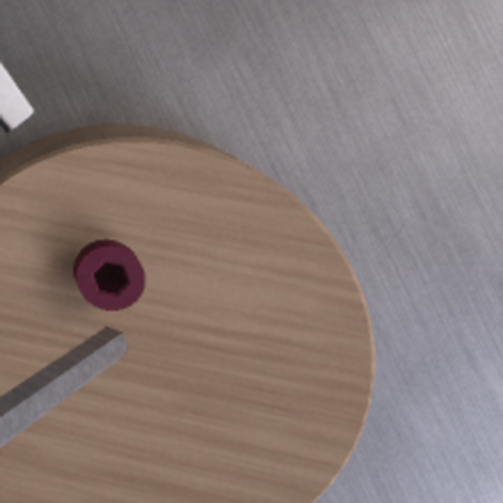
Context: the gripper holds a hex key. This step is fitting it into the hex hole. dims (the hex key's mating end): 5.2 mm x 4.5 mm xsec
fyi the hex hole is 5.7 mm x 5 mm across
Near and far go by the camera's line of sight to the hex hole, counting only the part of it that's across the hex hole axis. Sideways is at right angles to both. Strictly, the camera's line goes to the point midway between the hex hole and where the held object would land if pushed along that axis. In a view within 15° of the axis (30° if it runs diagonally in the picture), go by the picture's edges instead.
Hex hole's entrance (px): (110, 278)
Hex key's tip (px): (113, 342)
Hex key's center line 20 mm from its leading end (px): (51, 385)
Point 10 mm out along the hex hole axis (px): (121, 298)
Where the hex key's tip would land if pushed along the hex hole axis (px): (102, 315)
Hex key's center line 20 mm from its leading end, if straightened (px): (138, 398)

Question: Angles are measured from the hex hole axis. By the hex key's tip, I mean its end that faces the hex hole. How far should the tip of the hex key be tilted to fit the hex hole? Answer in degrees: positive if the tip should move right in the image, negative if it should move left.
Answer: -30°

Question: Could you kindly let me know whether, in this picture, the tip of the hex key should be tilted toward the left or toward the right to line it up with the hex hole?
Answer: The tip should be tilted toward the left.

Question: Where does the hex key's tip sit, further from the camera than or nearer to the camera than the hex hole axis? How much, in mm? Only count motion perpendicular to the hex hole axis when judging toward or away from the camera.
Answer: 5 mm further

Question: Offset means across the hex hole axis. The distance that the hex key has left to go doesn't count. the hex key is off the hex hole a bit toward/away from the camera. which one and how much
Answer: away, 5 mm

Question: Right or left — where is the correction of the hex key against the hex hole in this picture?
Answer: Right

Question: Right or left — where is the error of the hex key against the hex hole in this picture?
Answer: Left
